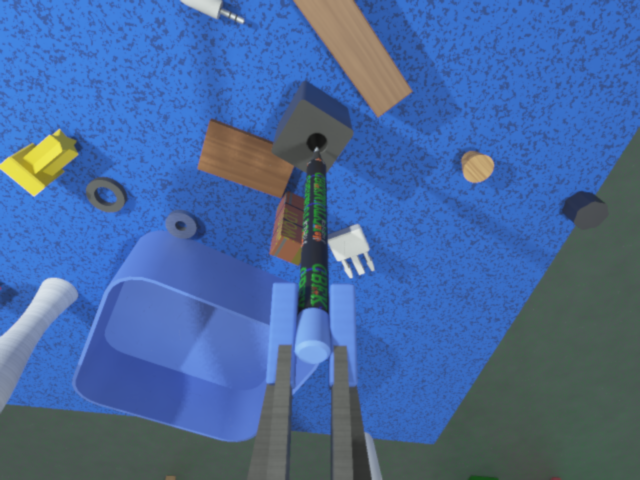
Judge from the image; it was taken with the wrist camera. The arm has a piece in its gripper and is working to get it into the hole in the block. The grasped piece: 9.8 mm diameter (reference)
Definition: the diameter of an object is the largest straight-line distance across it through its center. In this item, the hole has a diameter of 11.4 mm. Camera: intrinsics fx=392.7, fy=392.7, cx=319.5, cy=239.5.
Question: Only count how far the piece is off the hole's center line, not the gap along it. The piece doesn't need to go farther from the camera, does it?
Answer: No, it doesn't.
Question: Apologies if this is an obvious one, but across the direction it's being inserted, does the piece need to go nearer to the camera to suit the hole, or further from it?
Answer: nearer
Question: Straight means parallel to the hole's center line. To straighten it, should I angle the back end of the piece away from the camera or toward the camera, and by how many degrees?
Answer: Toward the camera, 2 degrees
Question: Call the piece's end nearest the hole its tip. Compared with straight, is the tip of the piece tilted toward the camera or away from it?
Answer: The tip is tilted 2° toward the camera.
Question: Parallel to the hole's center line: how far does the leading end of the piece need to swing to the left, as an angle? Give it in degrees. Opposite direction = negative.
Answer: 0
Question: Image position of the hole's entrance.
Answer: [317, 143]
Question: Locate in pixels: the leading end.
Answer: [317, 148]
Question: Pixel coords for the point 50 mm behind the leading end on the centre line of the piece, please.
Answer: [316, 194]
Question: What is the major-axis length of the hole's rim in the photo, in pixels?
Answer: 21 px
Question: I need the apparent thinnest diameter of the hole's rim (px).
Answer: 20 px
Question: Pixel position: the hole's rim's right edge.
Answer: [327, 143]
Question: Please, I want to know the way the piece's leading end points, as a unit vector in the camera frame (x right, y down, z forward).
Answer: [0.00, -0.60, 0.80]
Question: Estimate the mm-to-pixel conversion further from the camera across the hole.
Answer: 1.7
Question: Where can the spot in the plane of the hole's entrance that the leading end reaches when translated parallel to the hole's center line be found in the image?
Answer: [317, 146]
